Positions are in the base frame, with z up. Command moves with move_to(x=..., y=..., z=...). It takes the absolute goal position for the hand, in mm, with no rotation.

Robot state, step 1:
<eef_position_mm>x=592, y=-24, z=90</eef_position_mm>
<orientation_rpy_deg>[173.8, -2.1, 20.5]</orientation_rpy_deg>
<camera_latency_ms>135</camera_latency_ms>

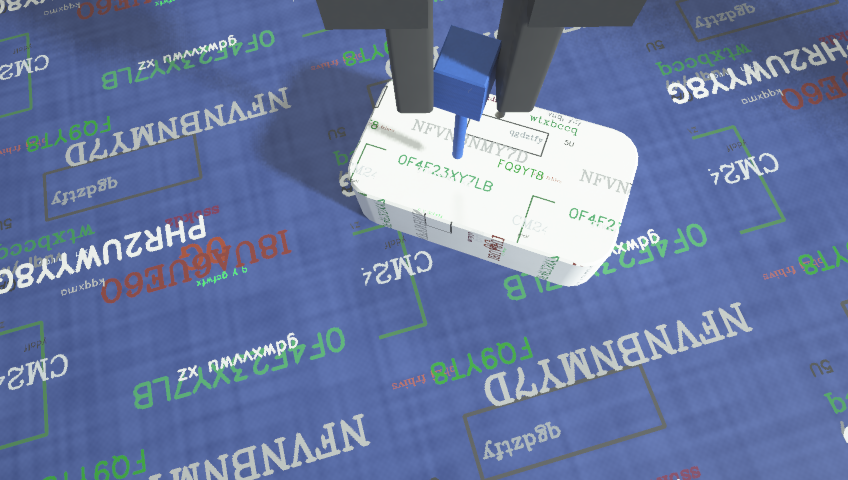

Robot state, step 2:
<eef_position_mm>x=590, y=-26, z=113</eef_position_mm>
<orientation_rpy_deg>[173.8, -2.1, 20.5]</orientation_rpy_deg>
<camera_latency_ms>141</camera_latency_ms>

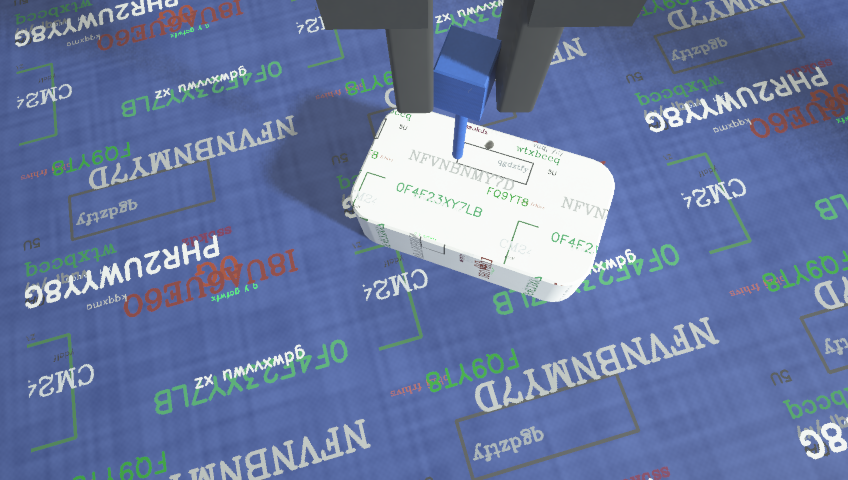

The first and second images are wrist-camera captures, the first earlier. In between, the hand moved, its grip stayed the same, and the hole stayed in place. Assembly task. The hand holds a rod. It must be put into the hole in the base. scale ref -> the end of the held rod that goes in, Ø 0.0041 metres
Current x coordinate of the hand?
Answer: 590
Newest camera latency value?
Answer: 141 ms
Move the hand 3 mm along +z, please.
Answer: move_to(x=590, y=-26, z=116)
